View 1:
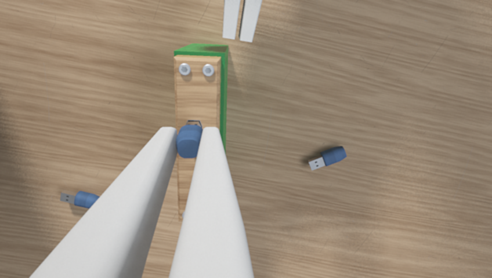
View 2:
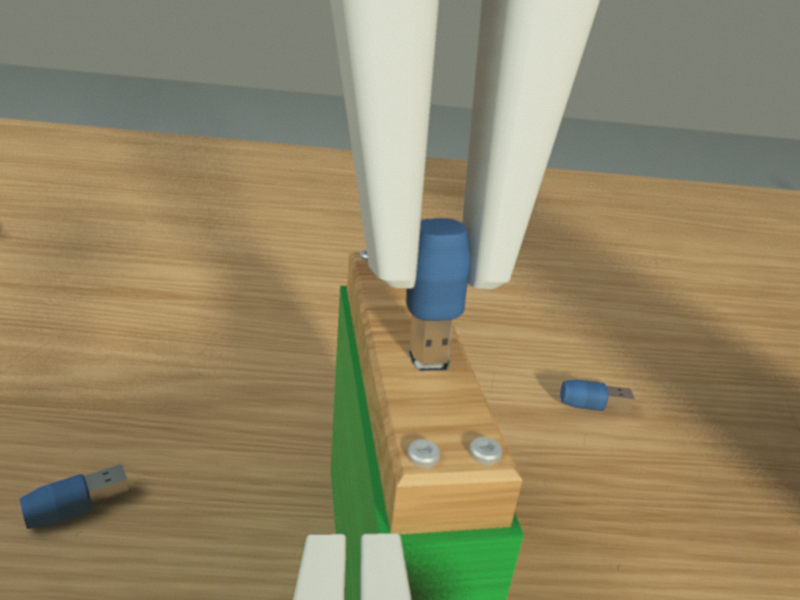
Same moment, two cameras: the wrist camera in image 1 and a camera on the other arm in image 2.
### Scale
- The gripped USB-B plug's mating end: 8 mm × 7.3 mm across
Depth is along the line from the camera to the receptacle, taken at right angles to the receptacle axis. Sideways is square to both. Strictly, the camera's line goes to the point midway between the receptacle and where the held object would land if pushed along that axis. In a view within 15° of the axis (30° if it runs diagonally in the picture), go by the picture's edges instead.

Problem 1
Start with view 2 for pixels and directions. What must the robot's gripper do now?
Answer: Tilt the gripped USB-B plug's rear end 3° right, pivoting on its tip. Turn it 3° clockwise, as seen from its rear end. Then slide it straight in.
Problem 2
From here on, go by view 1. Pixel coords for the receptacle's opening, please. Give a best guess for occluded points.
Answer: (193, 127)
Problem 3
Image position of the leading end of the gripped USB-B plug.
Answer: (193, 128)
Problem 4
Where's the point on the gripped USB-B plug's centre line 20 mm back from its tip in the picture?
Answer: (190, 141)
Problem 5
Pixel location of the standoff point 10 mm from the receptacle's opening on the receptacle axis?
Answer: (191, 133)
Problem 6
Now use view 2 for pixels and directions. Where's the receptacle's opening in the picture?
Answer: (430, 360)
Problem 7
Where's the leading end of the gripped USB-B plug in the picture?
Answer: (430, 355)
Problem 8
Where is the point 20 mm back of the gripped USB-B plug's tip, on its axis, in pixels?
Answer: (437, 273)
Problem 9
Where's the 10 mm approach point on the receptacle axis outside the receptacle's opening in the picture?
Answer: (435, 321)
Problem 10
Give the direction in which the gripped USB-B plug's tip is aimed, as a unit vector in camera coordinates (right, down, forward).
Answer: [-0.04, 0.87, 0.49]
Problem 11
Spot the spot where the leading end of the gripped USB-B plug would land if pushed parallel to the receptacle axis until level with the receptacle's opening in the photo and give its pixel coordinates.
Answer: (430, 360)
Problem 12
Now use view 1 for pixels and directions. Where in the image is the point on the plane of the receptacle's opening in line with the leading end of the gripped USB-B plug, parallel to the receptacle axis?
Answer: (193, 127)
